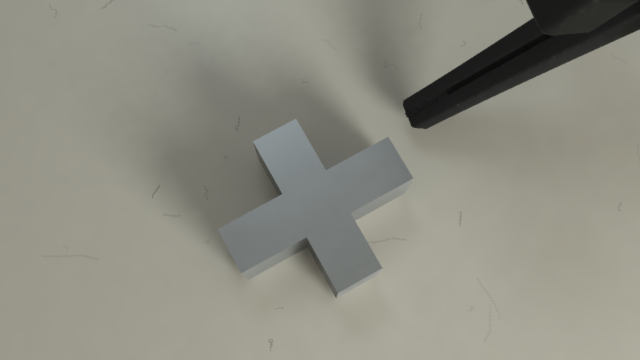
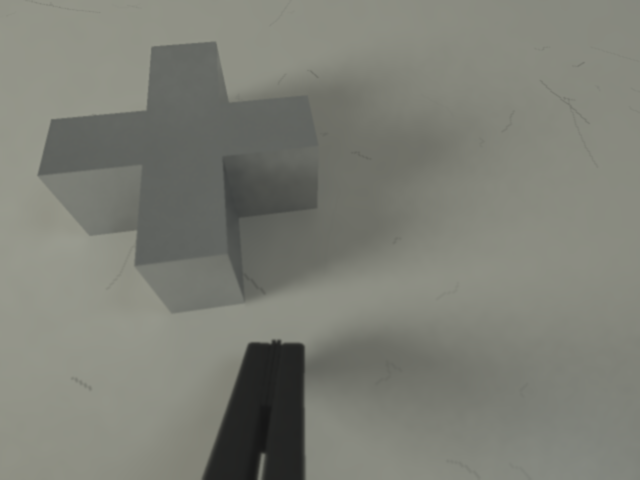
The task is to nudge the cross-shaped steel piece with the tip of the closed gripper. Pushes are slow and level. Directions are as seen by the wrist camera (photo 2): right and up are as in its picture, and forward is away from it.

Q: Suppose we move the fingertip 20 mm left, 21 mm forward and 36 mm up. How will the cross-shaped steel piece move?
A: It slides along with almost no turn.

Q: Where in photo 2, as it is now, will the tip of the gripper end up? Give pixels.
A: (224, 234)

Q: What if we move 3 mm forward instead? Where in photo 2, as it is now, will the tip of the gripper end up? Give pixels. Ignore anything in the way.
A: (278, 357)
